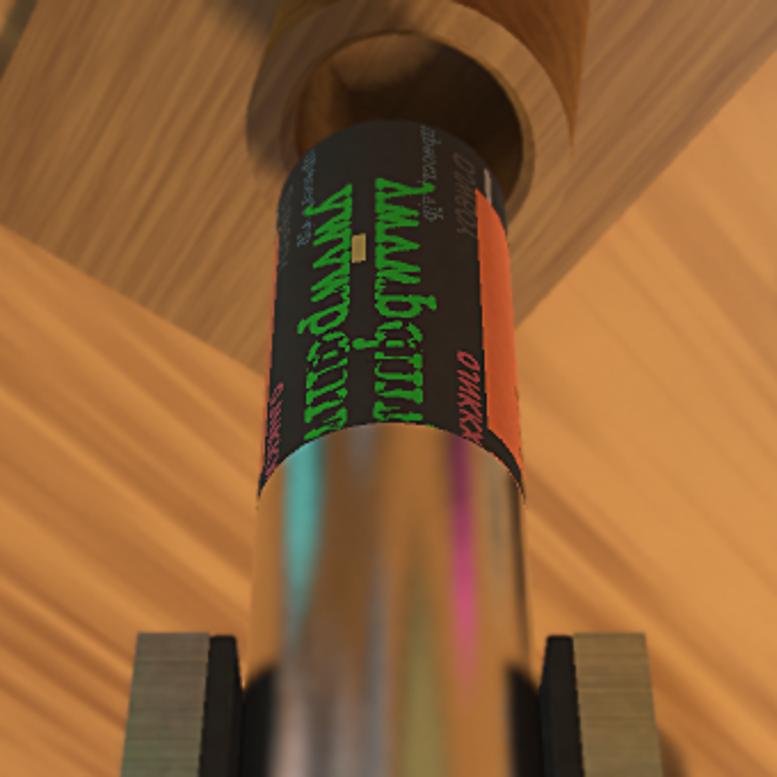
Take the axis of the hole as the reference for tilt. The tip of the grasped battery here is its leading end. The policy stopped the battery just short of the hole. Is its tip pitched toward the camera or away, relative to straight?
Its tip is pitched away from the camera.
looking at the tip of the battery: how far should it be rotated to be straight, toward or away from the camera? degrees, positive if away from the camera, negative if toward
-2°
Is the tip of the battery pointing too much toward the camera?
No
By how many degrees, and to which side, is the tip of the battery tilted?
8° to the left
